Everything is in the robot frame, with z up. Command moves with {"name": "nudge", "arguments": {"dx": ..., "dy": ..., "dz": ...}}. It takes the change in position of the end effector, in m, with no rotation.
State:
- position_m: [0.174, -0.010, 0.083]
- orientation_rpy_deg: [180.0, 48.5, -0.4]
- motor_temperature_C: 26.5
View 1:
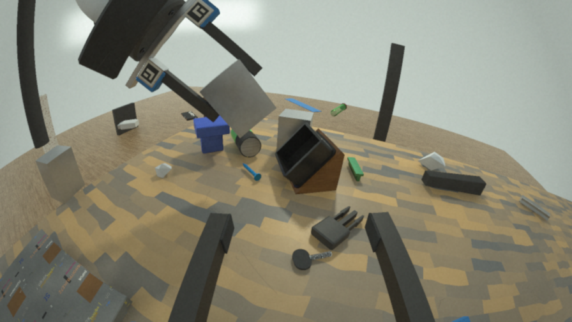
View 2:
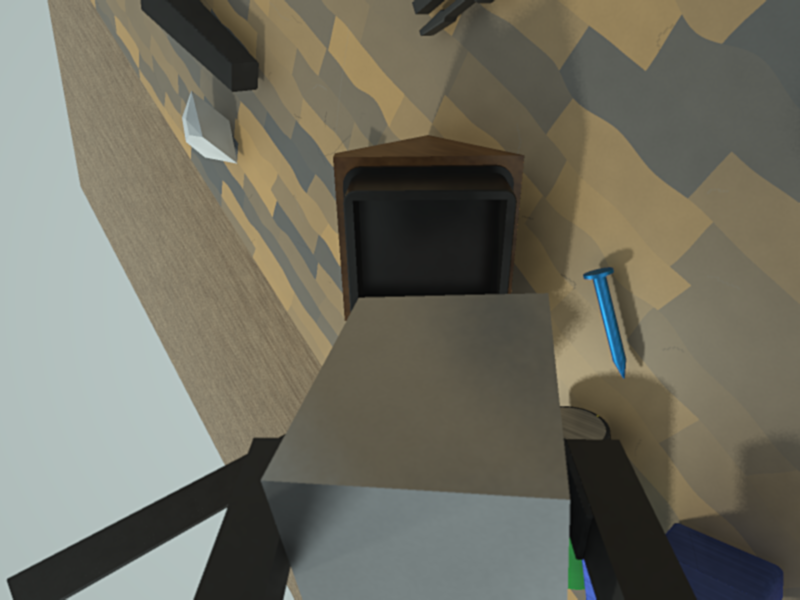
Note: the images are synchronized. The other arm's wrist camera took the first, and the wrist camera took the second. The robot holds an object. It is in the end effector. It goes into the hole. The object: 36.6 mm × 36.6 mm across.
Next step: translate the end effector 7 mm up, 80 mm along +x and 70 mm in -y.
{"name": "nudge", "arguments": {"dx": 0.080, "dy": -0.070, "dz": 0.007}}
